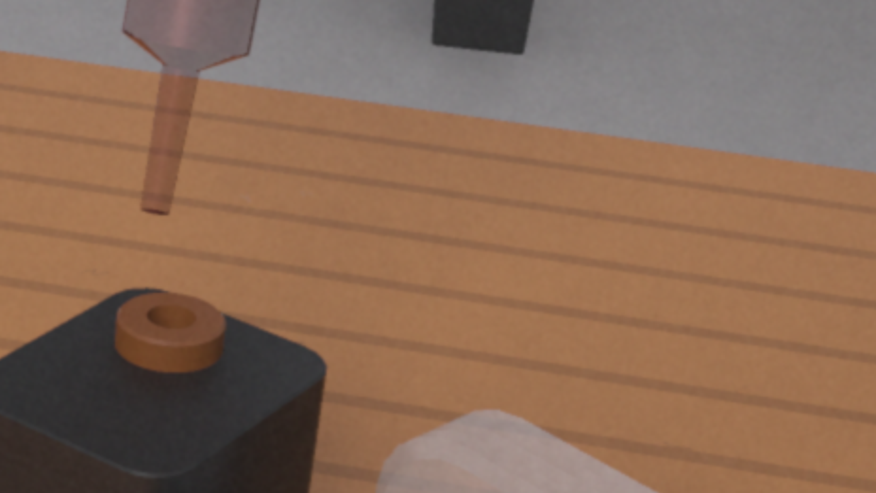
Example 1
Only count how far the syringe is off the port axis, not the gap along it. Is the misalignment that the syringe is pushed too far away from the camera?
Yes
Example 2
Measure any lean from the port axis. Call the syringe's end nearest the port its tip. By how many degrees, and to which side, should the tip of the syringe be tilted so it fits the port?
6° to the right
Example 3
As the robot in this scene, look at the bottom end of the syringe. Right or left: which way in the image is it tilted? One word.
left
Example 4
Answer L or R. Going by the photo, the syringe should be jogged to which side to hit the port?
R
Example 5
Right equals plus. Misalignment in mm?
-3.2 mm
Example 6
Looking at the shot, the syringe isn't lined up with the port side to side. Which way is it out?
Left
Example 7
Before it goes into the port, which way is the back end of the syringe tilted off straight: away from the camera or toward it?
The back end is tilted 16° away from the camera.
